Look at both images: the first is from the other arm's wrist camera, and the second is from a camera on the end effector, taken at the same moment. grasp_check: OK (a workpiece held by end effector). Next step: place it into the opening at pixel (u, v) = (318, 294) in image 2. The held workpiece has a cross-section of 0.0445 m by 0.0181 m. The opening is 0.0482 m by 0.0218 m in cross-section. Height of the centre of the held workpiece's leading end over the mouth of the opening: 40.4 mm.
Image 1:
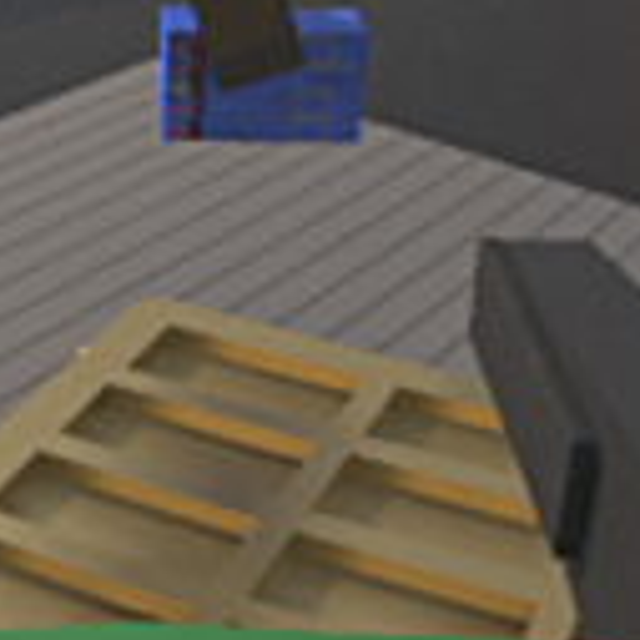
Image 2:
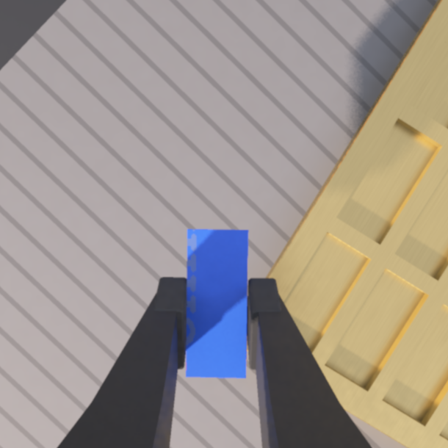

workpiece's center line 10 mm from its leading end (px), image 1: x=259, y=87
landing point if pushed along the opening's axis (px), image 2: x=222, y=280
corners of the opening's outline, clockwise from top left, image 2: x=327, y=231, x=371, y=259, x=310, y=356, x=266, y=329
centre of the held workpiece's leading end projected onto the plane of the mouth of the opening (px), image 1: x=248, y=283
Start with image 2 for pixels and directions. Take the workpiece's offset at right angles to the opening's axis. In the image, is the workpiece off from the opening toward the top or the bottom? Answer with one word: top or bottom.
top
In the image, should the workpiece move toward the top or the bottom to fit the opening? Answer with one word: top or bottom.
bottom
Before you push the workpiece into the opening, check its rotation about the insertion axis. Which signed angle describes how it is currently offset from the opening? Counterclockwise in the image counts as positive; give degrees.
+30.9°
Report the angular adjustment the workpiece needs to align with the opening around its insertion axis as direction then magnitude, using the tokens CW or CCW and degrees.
CW 30.9
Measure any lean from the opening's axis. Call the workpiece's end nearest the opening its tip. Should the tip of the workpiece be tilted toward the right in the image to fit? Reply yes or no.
no
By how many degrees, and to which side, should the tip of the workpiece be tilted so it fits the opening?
2.3° to the left
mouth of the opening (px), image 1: x=245, y=372
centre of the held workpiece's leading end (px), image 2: x=221, y=293
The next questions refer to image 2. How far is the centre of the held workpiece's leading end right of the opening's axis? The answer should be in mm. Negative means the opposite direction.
-40.2
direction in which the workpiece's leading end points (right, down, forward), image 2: [0.03, -0.03, 1.00]
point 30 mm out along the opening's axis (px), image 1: x=252, y=250
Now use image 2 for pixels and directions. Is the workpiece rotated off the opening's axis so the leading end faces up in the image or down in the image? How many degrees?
1.3° down
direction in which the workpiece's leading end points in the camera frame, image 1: [-0.03, 0.93, 0.38]
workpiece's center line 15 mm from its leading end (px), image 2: x=218, y=299
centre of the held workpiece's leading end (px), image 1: x=257, y=128
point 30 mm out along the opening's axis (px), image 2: x=331, y=305
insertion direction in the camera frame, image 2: [-0.01, -0.05, 1.00]
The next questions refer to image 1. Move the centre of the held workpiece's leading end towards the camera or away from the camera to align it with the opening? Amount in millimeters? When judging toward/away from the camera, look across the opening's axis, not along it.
40.7 mm towards
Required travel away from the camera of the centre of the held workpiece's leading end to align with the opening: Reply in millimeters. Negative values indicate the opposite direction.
-40.7
